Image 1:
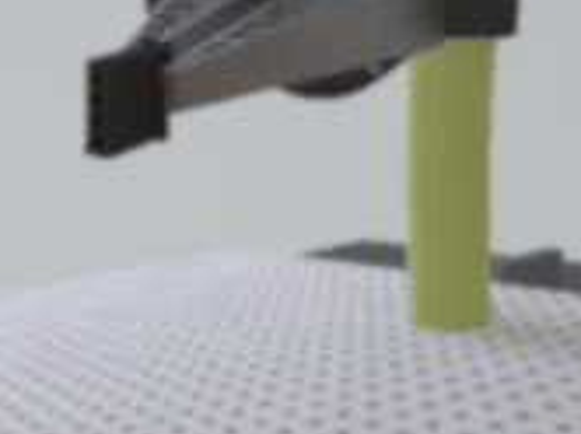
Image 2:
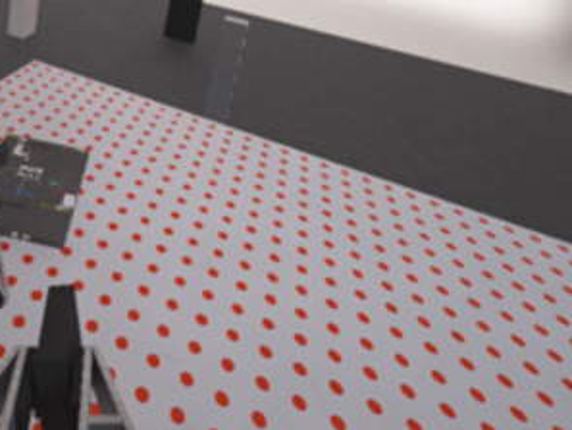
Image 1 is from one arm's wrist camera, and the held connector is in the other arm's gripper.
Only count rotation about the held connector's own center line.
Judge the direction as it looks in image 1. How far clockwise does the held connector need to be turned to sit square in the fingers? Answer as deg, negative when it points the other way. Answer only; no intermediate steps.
-6.4
